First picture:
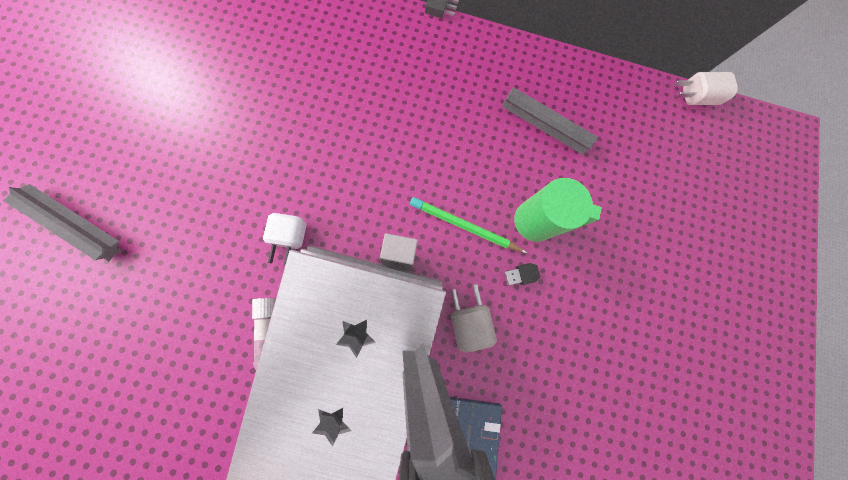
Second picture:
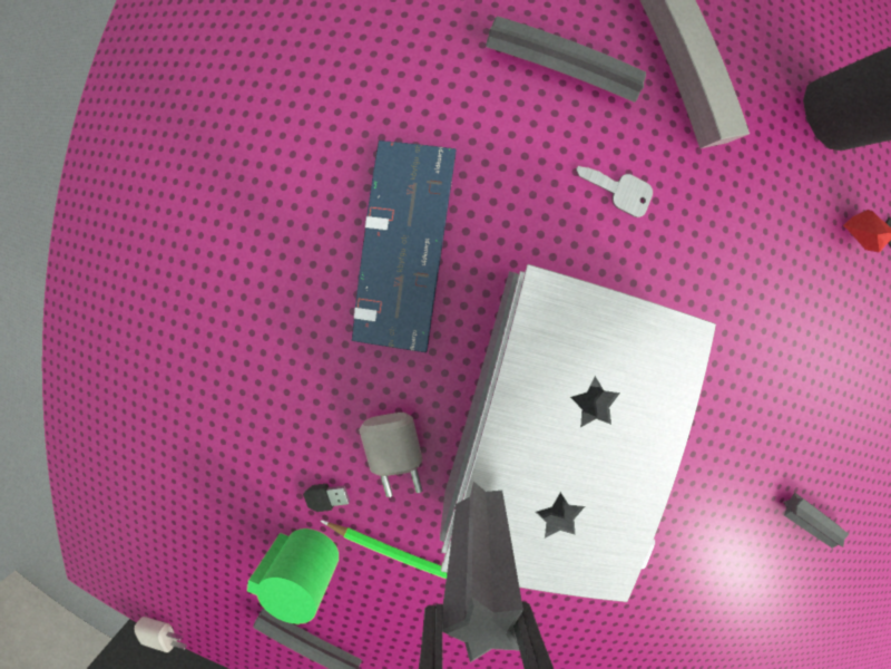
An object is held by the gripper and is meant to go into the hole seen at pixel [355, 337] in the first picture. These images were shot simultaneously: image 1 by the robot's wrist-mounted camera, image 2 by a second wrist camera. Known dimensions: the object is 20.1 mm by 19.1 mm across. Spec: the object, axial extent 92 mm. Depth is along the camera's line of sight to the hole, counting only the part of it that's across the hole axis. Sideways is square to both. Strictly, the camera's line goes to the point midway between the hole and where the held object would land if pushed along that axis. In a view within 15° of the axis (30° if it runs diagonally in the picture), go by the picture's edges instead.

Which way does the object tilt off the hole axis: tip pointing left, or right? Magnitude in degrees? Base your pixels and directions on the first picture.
Left, 3°
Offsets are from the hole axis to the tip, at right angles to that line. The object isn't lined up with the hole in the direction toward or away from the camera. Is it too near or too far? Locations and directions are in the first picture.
Too far
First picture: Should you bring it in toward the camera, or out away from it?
In toward the camera
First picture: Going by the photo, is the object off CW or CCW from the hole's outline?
It's off 15° CCW.
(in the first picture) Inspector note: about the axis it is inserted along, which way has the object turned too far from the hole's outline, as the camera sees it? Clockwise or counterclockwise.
counterclockwise
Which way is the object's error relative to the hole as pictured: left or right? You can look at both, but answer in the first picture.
Right
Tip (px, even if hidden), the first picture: (417, 360)
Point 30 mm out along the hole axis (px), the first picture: (345, 355)
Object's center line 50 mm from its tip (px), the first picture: (426, 406)
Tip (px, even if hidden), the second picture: (481, 503)
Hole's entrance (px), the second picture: (560, 516)
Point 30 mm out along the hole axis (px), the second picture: (577, 544)
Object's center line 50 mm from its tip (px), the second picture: (483, 556)
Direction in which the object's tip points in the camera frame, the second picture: [0.06, 0.01, 1.00]
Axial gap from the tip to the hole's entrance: 8 mm
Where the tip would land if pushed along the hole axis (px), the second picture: (480, 497)
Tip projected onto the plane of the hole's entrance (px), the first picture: (417, 355)
